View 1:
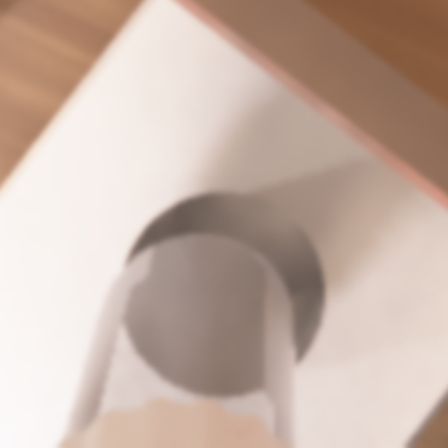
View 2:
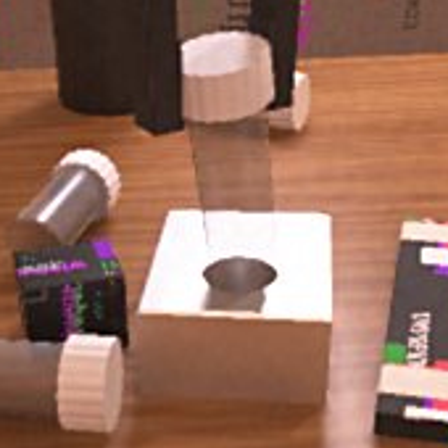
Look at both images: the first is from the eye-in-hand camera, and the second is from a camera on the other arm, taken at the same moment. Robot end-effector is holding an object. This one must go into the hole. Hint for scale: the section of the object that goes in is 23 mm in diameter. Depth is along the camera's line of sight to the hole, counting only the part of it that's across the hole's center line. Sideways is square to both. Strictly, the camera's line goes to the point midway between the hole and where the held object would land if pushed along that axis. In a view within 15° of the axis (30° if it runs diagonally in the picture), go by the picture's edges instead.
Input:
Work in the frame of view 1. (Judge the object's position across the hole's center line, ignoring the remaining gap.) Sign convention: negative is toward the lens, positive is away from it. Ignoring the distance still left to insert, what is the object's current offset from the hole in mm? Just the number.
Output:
1.4
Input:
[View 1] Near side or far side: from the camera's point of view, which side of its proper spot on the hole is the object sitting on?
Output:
Far side
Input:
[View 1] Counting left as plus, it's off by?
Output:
1.0 mm
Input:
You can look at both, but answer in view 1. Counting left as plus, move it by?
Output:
-1.0 mm
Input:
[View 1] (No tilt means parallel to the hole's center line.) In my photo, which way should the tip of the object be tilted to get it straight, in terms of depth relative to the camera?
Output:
Toward the camera
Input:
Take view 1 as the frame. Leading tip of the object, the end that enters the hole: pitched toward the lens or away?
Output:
Away
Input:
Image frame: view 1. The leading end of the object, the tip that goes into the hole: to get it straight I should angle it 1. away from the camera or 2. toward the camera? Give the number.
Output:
2
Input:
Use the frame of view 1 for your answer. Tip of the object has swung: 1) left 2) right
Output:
1
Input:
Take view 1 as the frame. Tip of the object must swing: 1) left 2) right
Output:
2
